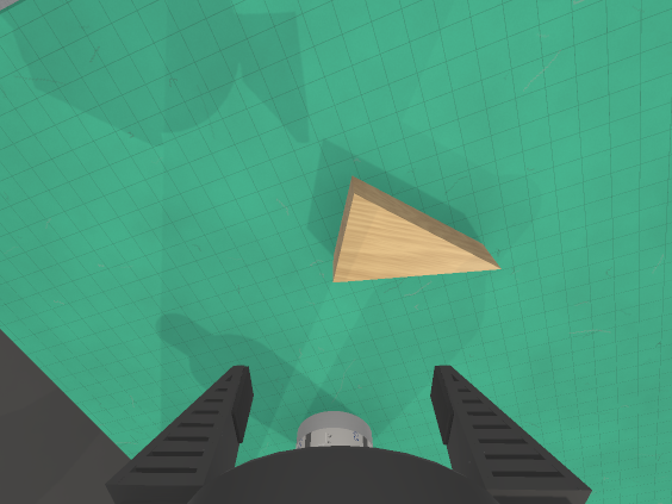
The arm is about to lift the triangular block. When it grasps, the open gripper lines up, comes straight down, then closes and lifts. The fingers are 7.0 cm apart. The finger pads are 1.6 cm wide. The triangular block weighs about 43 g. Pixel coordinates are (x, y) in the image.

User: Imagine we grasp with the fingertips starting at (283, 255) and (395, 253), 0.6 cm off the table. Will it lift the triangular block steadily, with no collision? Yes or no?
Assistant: No
